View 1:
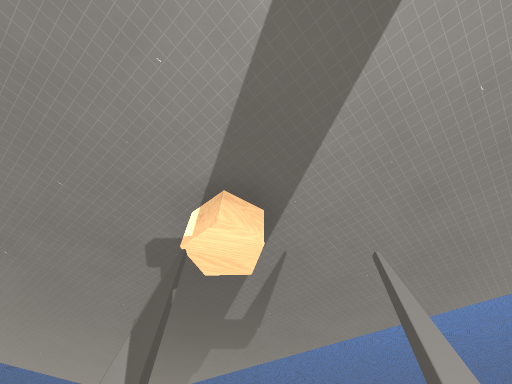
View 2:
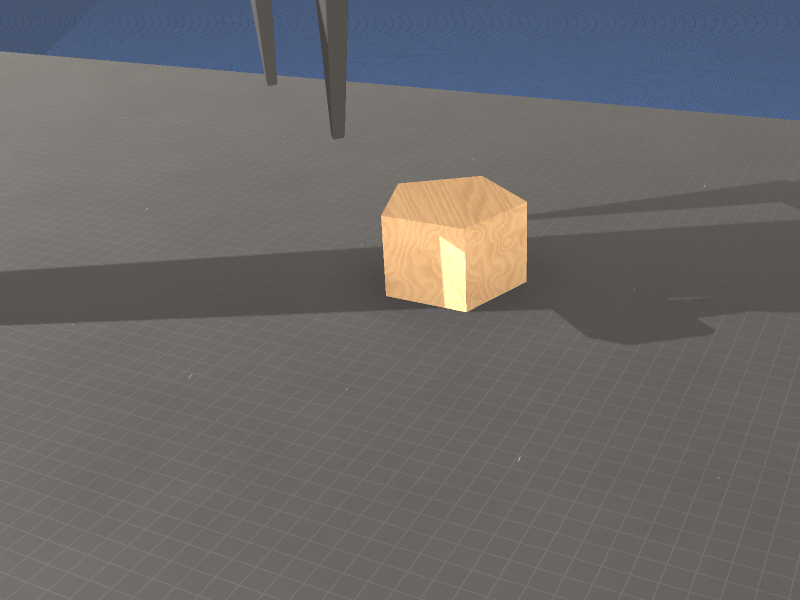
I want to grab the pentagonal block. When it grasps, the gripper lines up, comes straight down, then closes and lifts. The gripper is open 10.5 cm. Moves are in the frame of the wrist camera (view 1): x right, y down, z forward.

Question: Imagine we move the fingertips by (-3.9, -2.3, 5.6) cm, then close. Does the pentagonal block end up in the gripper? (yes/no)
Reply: no

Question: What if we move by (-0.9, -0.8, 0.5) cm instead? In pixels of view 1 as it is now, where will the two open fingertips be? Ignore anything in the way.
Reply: (173, 235) and (352, 237)

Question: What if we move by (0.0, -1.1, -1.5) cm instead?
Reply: (177, 236) and (388, 238)
